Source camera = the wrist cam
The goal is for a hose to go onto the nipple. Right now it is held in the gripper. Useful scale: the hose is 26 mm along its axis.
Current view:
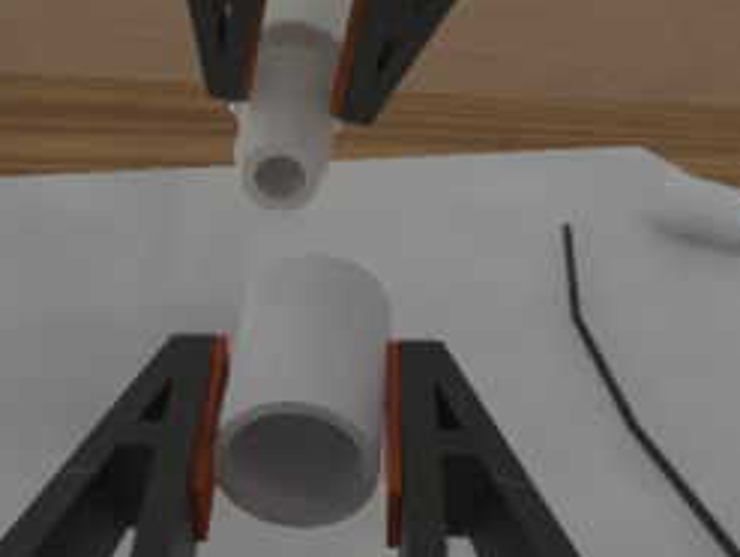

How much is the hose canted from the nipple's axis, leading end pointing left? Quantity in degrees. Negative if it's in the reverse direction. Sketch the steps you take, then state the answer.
Leading end at x=319, y=312
20 mm back along its center line: x=301, y=427
If it were straight, that would be at x=311, y=425
The difference has a component of 10.7 px left
At about 9.68 px/mm, that's 10.7 / 9.68 = 1.1 mm
Its rear end leans asin(1.1 / 20) = 3° that way, so its leading end points right
So: -3

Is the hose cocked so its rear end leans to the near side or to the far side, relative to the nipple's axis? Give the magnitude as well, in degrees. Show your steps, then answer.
Leading end at x=319, y=312
20 mm back along its center line: x=301, y=427
If it were straight, that would be at x=311, y=425
The difference has a component of 3.2 px to the far side
At about 7.42 px/mm, that's 3.2 / 7.42 = 0.4 mm
Its rear end leans asin(0.4 / 20) = 1° that way, so its leading end points to the near side
So: 1° to the far side

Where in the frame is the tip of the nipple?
x=279, y=177

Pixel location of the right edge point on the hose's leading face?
x=391, y=321

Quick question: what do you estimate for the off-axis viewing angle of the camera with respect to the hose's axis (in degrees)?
37

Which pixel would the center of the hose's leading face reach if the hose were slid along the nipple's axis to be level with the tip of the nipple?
x=327, y=181
